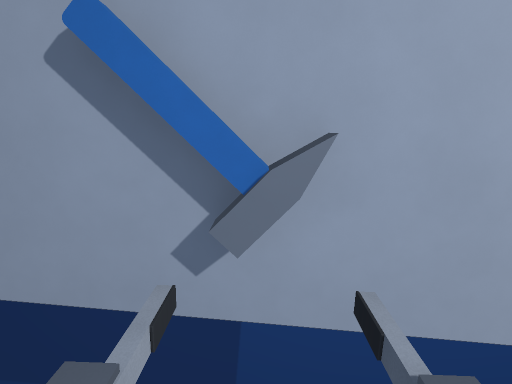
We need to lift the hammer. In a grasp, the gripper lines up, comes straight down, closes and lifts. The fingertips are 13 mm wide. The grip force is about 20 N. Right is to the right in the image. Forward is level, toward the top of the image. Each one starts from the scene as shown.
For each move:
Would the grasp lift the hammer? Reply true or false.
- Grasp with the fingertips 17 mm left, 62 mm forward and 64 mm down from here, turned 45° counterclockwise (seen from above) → true
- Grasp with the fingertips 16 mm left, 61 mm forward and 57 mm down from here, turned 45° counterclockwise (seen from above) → true
